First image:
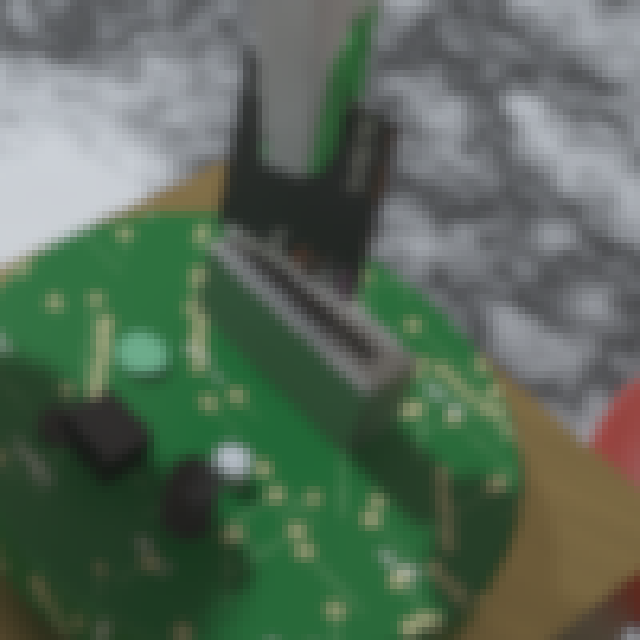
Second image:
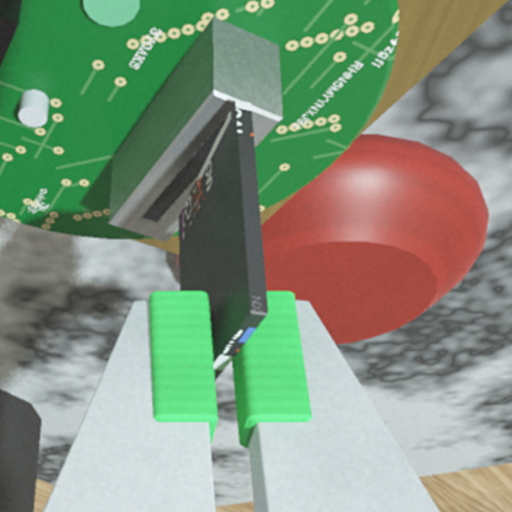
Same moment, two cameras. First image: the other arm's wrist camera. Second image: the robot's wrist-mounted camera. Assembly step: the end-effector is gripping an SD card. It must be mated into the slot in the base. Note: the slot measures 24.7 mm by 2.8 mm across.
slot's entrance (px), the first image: (311, 300)
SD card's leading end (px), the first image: (285, 262)
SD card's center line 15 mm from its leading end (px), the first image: (302, 183)
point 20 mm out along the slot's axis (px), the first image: (341, 200)
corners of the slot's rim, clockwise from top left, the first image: (246, 251), (260, 244), (380, 352), (366, 360)
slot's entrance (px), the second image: (187, 178)
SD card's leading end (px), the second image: (211, 164)
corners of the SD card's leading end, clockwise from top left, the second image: (235, 98), (251, 102), (191, 218), (178, 216)
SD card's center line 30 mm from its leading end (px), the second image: (220, 349)
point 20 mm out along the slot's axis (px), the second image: (185, 293)
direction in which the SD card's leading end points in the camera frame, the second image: [0.02, -0.89, 0.46]
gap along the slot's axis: 2.1 mm
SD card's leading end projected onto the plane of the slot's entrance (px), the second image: (211, 152)
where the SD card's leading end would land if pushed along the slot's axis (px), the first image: (282, 271)

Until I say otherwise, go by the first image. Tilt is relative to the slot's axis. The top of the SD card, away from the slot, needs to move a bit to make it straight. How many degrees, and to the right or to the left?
2° to the right

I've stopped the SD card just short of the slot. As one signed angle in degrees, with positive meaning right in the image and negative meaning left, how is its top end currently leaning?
-2°

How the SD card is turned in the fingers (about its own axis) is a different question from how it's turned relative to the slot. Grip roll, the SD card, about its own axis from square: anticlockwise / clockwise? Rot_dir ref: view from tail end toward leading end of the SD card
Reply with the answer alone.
clockwise

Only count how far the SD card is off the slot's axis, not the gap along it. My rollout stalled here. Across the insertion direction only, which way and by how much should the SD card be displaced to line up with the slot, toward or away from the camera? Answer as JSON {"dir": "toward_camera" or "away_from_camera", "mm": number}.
{"dir": "toward_camera", "mm": 3.9}

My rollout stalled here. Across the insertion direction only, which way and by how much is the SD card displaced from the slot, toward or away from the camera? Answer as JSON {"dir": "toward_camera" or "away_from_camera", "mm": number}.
{"dir": "away_from_camera", "mm": 3.9}

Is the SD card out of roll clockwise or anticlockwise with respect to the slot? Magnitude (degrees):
anticlockwise, 12 degrees

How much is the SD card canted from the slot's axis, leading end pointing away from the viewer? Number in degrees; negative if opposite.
-2
